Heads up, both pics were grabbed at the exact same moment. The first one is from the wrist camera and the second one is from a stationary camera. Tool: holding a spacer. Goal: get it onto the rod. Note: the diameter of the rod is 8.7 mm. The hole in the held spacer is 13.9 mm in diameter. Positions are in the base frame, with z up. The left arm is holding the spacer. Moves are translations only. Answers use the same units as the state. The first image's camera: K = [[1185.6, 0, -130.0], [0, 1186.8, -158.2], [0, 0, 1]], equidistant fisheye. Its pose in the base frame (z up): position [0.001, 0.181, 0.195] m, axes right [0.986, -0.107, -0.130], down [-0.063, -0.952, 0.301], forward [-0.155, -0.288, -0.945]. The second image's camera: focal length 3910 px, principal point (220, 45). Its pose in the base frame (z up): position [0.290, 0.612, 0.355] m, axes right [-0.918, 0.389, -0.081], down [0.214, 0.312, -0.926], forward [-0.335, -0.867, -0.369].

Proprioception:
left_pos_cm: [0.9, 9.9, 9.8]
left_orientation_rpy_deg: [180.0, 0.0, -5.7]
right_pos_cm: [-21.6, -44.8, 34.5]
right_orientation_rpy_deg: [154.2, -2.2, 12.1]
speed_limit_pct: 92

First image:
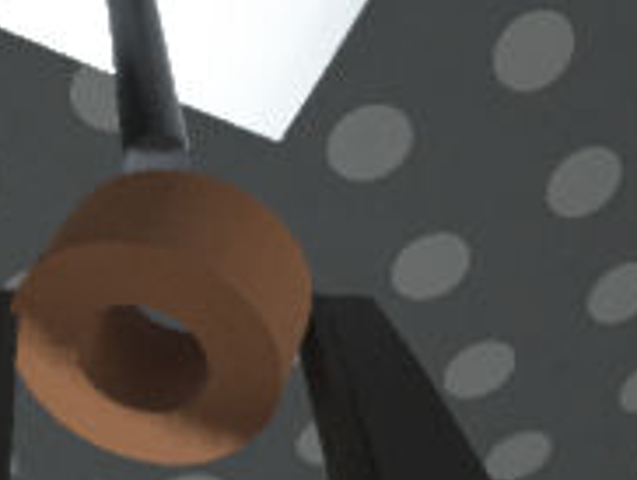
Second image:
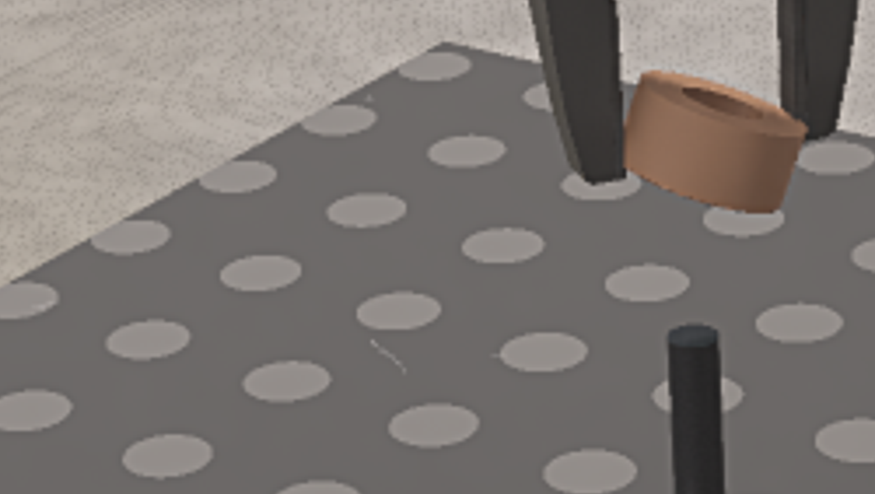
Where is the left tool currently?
[0.9, 9.9, 9.8]
